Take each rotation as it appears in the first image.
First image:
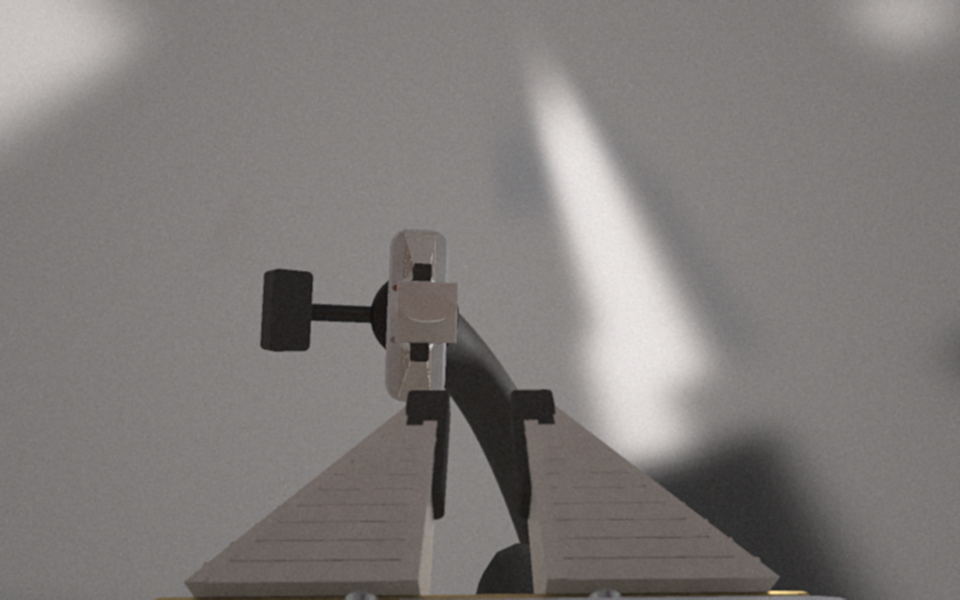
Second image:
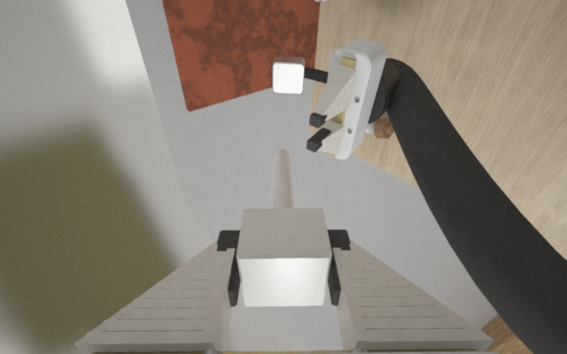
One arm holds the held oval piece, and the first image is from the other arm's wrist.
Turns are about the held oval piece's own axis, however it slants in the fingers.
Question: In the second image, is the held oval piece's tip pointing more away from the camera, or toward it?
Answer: away
